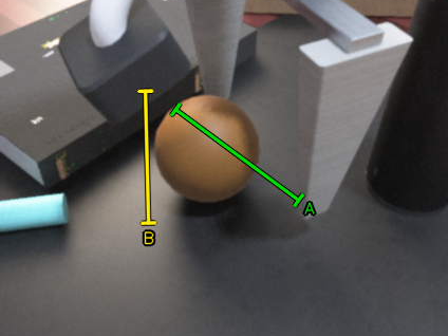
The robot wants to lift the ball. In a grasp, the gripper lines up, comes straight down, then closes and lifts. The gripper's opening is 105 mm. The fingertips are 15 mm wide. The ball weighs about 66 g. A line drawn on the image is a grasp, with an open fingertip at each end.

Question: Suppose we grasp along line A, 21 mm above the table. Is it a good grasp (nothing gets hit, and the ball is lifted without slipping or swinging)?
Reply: Yes.
